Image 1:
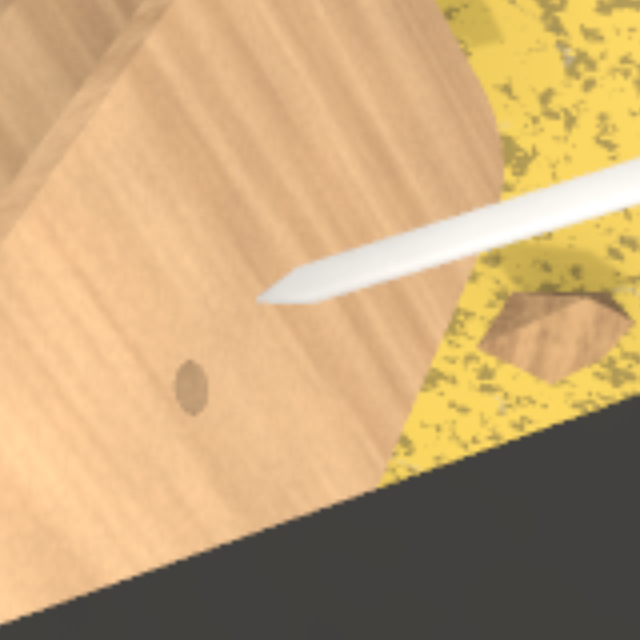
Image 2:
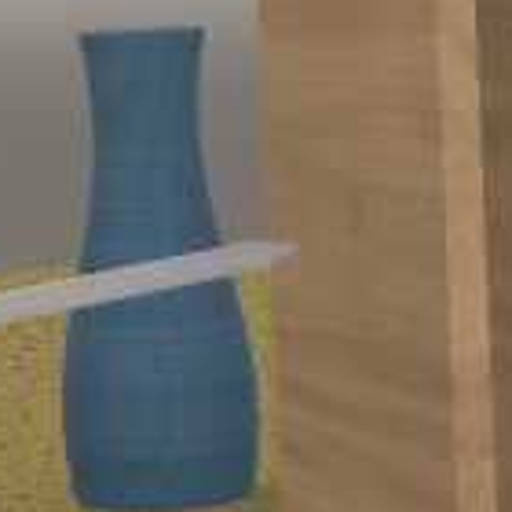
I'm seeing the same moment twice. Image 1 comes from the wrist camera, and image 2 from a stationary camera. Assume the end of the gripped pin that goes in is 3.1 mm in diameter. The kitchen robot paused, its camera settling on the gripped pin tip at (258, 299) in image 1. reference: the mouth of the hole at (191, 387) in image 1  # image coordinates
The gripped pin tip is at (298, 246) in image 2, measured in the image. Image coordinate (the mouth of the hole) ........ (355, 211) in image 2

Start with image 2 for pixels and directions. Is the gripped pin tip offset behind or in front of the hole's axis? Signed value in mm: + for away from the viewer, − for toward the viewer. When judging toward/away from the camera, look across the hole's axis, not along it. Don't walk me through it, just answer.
-5.8
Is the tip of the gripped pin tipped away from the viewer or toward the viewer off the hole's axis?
away
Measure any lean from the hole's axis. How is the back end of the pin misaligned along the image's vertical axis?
Tilted down
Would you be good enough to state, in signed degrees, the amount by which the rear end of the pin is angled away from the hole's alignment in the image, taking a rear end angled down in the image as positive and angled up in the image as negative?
+5.7°
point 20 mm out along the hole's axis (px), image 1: (393, 362)
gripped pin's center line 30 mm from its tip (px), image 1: (589, 196)
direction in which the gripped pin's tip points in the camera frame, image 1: [-0.79, 0.29, 0.54]
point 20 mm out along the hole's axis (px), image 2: (183, 226)
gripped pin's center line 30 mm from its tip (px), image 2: (38, 300)
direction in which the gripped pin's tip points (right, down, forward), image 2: [0.90, -0.16, 0.42]
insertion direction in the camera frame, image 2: [0.94, -0.07, 0.35]
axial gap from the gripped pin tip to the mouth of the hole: 9.4 mm
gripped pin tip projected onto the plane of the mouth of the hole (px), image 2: (379, 239)
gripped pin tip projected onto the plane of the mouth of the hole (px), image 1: (167, 313)
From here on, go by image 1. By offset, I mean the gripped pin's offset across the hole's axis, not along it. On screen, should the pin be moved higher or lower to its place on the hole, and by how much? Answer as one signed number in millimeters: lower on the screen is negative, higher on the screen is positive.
-6.3 mm
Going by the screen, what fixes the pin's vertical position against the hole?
Bring it lower
